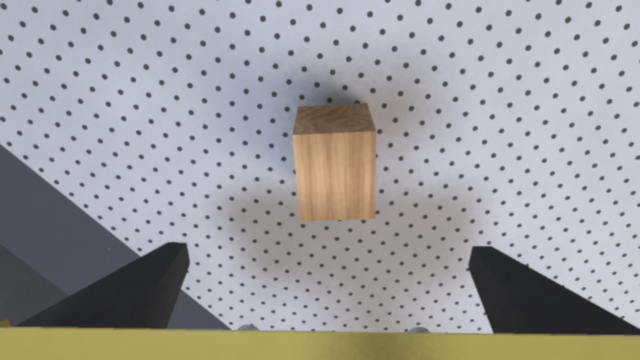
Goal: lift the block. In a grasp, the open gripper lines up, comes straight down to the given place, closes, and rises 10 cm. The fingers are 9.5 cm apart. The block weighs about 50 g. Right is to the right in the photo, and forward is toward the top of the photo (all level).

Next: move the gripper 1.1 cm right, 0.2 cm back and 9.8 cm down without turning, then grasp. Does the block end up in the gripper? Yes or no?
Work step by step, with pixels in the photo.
Open fingertips: [261, 146] and [432, 148]
Their height above the table: 1.4 cm
Way in: clear.
The fingers overlap it by 3.1 cm from their tips.
Width at the pads: 3.9 cm
Once gripped, the pads press on it head-on.
Weight: about 50 g
Center of mass: [335, 160], 0.4 cm horizontally from the middle of where it's gripped
The pads can hold that.
Answer: Yes
